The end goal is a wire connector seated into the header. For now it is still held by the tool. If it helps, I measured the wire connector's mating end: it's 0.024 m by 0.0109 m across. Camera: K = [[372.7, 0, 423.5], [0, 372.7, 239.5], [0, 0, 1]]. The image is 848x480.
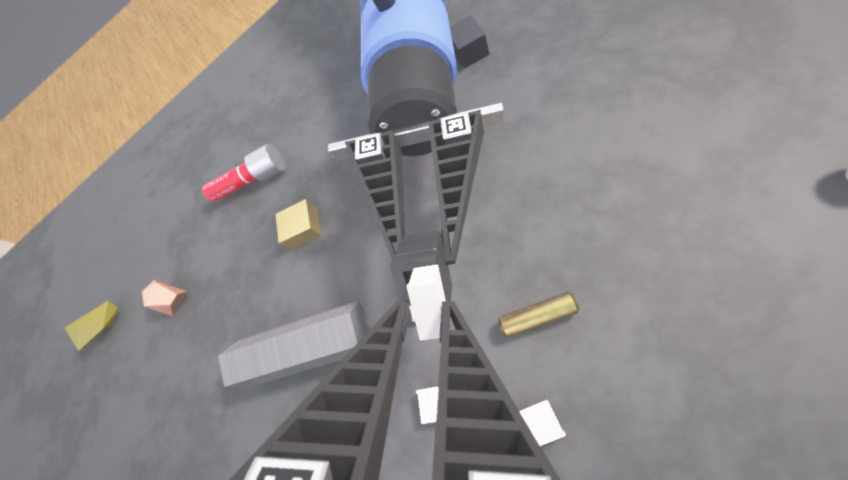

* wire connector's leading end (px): (431, 290)
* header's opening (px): (420, 293)
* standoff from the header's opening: 2 mm
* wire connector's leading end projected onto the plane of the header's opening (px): (431, 287)
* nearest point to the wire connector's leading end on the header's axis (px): (419, 295)
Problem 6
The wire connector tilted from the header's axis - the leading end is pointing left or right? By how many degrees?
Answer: 0°
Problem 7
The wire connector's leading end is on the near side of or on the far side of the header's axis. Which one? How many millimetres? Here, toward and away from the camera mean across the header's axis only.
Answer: 4 mm to the near side
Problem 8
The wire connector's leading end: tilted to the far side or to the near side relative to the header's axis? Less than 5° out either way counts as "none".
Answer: none
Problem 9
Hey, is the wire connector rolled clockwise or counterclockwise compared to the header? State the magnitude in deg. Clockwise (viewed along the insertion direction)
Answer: 1° clockwise
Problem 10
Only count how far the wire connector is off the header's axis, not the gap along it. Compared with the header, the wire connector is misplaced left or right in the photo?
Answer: Right
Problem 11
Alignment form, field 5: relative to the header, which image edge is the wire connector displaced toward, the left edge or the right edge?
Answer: Right edge
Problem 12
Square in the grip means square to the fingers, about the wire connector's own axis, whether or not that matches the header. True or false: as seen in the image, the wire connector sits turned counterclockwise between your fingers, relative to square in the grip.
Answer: True
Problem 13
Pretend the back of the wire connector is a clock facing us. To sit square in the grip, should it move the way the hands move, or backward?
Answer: It should move the way the hands move, 11°.
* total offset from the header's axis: 6 mm
